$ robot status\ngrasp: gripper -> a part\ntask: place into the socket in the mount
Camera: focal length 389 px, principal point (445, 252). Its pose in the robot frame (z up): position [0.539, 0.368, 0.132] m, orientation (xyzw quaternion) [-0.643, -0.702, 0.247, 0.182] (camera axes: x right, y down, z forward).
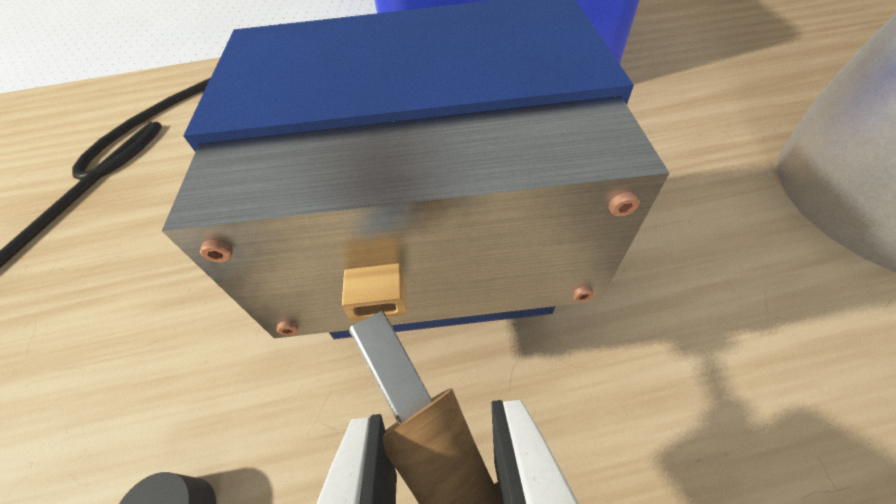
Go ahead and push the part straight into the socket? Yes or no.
No. Swing the part's back end 29 deg left and 19 deg toward the camera, pivoting on its tip. Turn it 18 deg counterclockwise, as seen from its back end. Move the part 1.6 mm right. Then guide it straight in.

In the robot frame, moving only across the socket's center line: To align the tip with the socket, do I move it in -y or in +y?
+y

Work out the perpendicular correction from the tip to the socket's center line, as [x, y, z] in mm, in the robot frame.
[-0.3, 1.5, -0.5]

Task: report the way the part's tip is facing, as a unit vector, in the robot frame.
[-0.73, -0.56, 0.38]

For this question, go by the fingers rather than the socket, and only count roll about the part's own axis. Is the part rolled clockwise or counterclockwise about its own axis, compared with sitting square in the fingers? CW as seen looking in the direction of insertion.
clockwise

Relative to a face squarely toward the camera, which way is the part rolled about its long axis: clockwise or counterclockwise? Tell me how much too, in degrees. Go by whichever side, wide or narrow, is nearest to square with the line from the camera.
clockwise, 13 deg

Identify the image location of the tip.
(366, 319)

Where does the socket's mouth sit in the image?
(375, 310)

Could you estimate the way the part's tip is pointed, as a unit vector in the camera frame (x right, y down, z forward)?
[-0.50, -0.85, 0.17]
